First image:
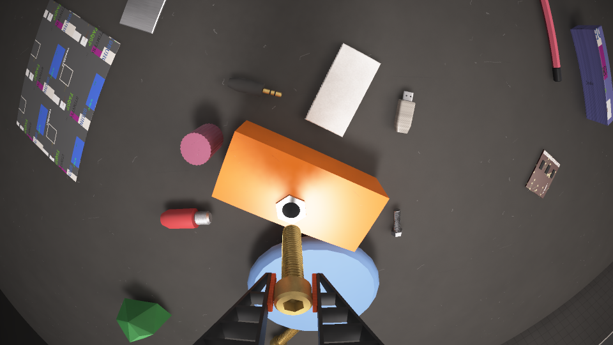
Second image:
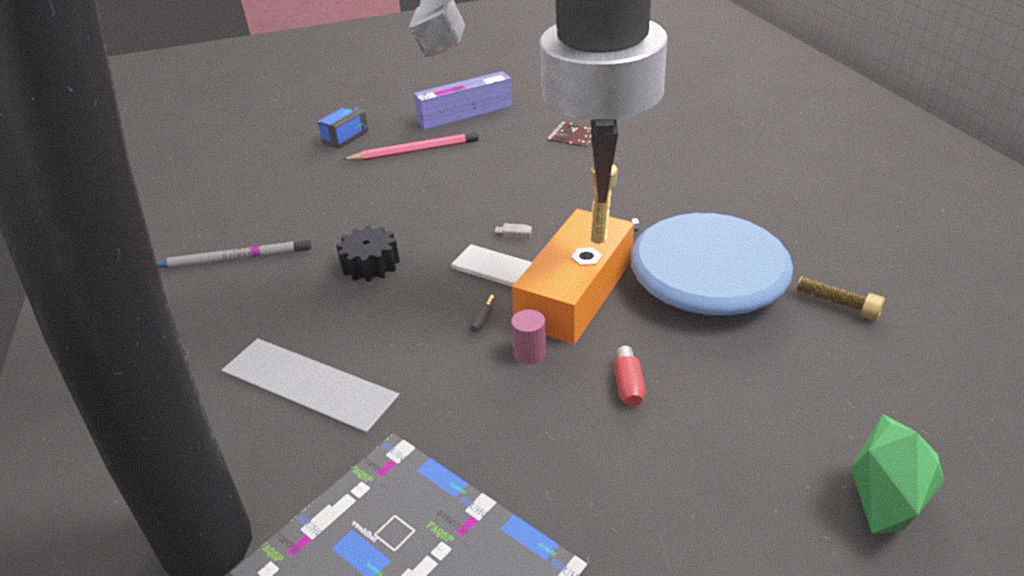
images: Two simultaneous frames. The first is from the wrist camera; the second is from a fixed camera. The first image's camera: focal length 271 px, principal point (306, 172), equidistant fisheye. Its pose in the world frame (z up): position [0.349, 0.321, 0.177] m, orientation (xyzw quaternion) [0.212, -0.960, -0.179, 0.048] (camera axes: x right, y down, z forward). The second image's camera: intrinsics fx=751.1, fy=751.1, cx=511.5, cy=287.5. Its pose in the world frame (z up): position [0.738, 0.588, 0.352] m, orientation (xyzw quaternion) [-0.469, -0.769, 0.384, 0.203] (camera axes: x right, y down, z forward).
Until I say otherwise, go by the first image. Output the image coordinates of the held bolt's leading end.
(291, 231)

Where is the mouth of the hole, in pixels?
(291, 210)

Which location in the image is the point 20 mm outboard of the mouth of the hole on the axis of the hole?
(289, 226)

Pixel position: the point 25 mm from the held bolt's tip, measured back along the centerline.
(292, 257)

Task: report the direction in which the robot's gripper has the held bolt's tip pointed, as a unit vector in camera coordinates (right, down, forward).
[-0.06, -0.41, 0.91]

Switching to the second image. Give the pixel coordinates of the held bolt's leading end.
(597, 240)

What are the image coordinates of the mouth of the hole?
(586, 255)

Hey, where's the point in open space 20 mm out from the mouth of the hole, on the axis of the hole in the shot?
(586, 233)

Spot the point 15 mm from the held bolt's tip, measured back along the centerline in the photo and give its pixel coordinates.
(599, 223)

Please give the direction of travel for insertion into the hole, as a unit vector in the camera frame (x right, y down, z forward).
[0.05, 0.78, 0.62]

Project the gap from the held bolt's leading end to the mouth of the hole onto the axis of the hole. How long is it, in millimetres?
13.5 mm

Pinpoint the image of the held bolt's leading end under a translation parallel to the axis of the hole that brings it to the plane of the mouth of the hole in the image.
(597, 255)

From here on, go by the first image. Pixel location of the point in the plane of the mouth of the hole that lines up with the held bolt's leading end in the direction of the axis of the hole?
(292, 220)

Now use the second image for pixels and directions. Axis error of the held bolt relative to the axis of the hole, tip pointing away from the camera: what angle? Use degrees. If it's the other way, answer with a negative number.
-2

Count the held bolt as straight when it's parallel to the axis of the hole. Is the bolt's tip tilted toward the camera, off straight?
Yes.

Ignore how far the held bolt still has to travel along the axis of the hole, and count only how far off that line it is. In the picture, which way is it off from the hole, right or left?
right

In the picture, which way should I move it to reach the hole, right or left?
left

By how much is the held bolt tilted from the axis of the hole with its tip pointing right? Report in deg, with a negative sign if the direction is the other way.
-3

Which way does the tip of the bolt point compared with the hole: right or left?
Left

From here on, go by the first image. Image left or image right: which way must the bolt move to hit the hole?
Image left

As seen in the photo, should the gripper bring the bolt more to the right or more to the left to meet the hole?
It should bring it more to the left.
